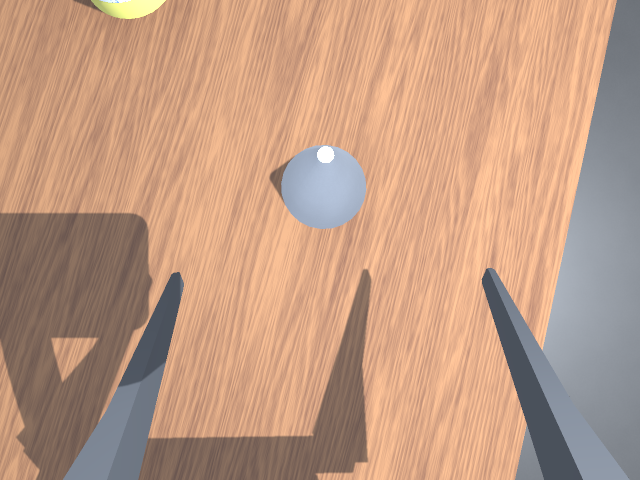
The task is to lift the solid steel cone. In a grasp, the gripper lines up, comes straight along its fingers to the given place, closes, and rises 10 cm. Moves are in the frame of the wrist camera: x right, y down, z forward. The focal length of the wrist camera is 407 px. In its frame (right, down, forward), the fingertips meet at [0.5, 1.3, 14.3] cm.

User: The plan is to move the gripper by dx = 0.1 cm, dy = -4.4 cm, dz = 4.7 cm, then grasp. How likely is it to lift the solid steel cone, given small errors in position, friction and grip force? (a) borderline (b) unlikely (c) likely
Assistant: a

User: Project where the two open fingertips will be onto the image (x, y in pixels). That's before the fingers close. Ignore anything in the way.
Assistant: [217, 173] and [445, 171]

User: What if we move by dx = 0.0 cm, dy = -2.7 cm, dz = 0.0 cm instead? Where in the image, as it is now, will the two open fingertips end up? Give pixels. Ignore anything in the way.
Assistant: [181, 200] and [484, 196]

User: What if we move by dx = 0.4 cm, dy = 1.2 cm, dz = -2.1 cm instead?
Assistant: [169, 323] and [524, 319]

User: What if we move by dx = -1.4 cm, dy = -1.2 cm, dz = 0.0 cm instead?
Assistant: [143, 242] and [445, 238]

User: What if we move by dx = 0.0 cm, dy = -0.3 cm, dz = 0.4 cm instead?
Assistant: [185, 268] and [479, 264]

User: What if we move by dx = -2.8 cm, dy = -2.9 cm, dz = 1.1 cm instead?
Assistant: [117, 197] and [397, 194]

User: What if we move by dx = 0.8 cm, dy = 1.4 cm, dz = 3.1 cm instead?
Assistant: [224, 302] and [473, 299]

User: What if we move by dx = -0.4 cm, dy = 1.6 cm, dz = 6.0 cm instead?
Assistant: [214, 298] and [427, 296]
